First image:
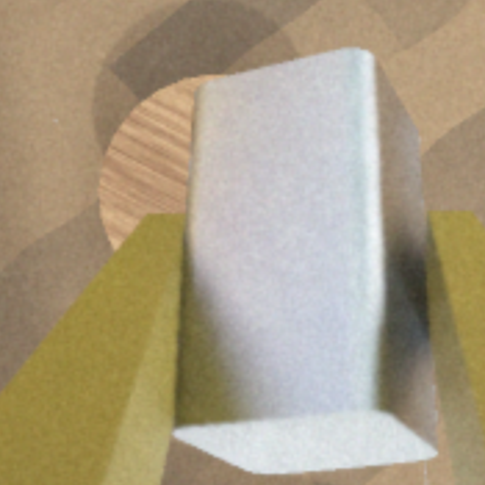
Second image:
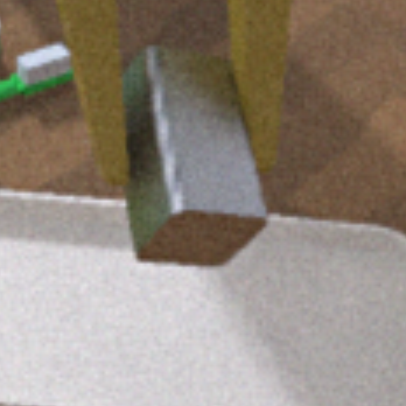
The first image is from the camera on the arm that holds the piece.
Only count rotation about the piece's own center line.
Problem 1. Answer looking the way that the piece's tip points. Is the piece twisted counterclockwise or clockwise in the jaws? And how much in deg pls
counterclockwise, 21°
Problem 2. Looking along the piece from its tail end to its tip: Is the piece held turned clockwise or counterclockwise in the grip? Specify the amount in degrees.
counterclockwise, 21°
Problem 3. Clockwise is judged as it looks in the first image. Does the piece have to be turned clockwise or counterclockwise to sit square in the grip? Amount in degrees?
clockwise, 21°
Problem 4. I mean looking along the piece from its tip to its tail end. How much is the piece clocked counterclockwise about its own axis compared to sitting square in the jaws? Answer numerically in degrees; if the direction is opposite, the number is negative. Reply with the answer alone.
-21
